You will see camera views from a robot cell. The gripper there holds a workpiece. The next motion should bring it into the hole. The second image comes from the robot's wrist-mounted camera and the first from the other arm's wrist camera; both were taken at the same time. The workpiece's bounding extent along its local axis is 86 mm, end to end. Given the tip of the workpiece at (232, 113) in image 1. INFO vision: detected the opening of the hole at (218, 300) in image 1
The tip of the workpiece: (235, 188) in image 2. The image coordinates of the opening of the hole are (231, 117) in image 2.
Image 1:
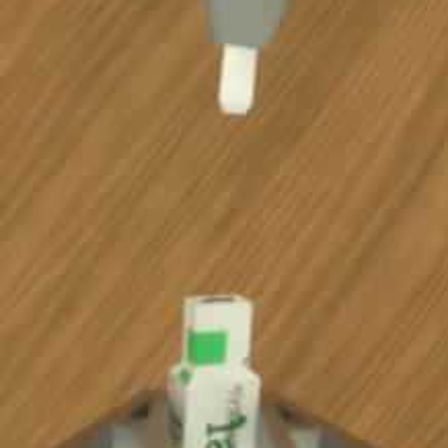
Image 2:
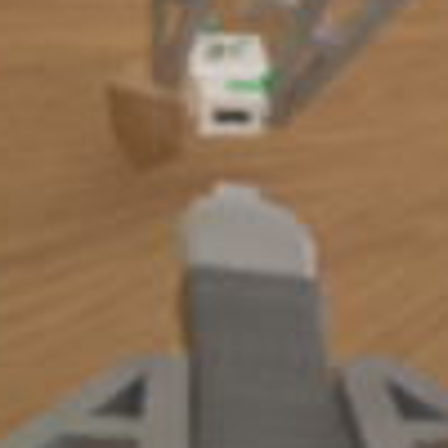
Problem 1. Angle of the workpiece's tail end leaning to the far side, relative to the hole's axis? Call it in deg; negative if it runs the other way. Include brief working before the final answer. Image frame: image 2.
If it were straight, the workpiece would be seen about 21° from end-on
It's seen about 16° from end-on
Its tail end leans 21 - 16 = 5° to the near side, so its tip points to the far side
Final answer: -5
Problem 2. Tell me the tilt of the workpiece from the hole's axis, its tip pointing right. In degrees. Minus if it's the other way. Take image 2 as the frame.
0
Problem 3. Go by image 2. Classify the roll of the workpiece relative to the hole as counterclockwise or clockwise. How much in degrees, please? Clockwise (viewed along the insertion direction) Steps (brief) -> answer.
Across its tip, its midline runs from (221, 186) to (249, 190)
Matched to the hole, that would run from (221, 188) to (249, 189)
So it's rolled about 5° clockwise
Final answer: clockwise, 5°
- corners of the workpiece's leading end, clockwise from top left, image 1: (221, 111), (223, 112), (244, 114), (242, 114)
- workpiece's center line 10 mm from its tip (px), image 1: (239, 48)
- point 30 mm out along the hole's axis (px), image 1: (227, 106)
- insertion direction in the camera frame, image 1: [-0.04, 1.00, -0.05]
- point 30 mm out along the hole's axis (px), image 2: (244, 190)
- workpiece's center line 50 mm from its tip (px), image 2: (253, 341)
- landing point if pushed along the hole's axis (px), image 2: (224, 117)
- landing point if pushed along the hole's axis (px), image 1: (224, 299)
